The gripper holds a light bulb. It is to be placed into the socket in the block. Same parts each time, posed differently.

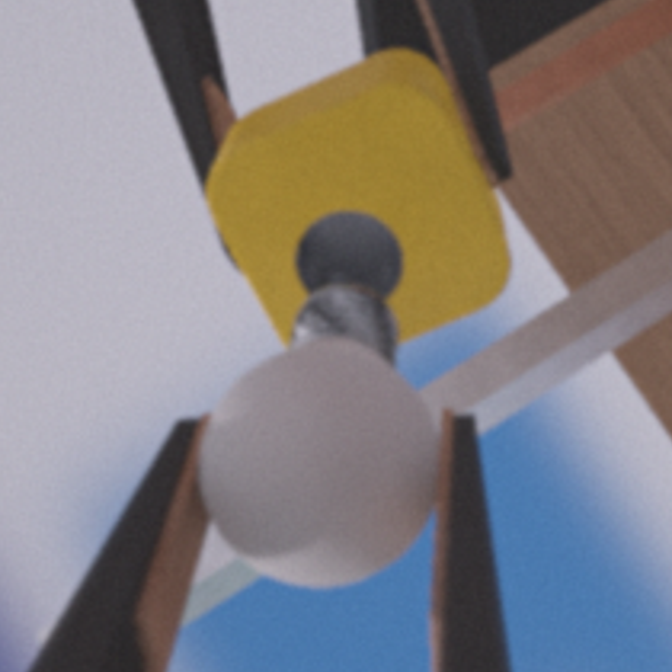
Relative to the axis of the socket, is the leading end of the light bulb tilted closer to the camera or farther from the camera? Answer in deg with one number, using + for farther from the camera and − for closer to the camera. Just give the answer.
-7.0
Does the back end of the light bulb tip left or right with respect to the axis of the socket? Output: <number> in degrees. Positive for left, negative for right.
+2.1
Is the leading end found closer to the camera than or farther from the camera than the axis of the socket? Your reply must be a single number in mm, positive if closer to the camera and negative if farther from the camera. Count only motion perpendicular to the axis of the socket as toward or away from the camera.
-4.5
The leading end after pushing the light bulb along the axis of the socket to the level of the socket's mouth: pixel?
[350, 298]

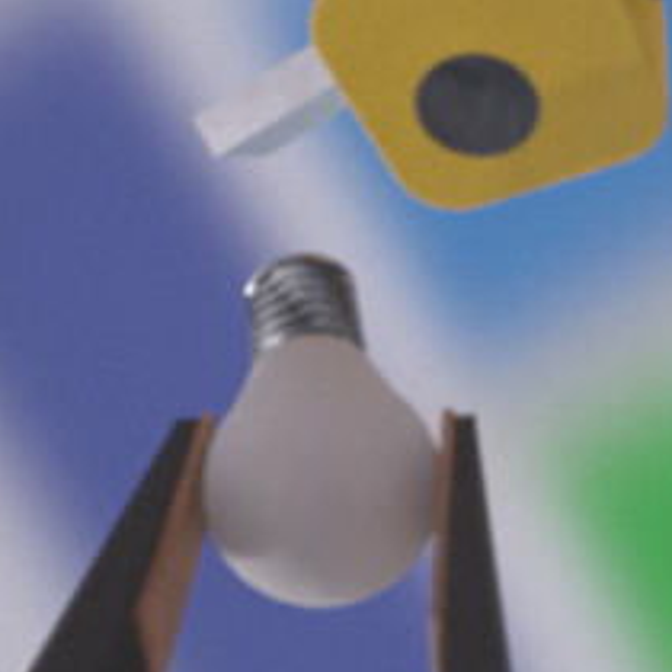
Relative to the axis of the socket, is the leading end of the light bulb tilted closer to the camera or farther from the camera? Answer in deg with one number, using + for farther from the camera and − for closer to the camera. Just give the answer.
-1.2
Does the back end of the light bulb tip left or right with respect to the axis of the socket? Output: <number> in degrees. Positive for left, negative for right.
-14.0
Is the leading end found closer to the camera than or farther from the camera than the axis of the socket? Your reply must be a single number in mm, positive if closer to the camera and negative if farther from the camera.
-23.9
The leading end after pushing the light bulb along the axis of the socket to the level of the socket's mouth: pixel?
[309, 252]

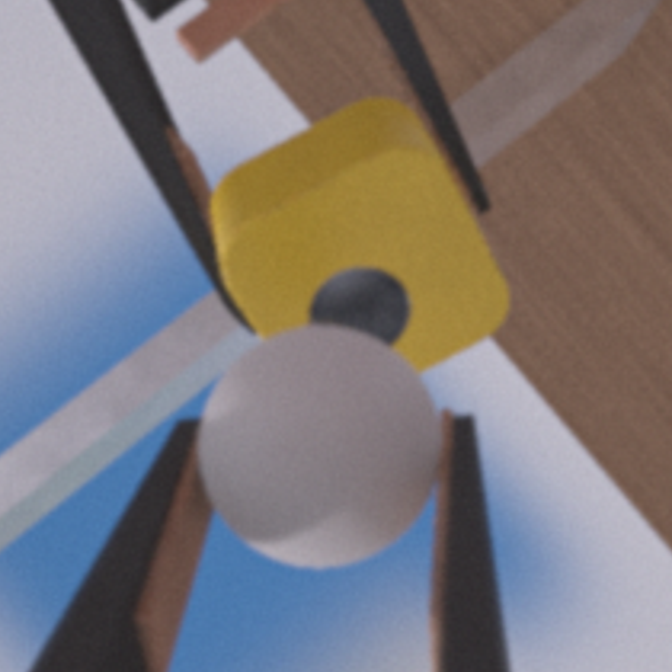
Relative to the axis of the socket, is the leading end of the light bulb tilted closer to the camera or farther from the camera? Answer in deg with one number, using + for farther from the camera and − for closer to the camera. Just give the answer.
+15.8
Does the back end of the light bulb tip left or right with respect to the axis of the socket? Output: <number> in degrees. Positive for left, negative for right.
+4.0
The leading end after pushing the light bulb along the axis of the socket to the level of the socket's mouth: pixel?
[309, 319]
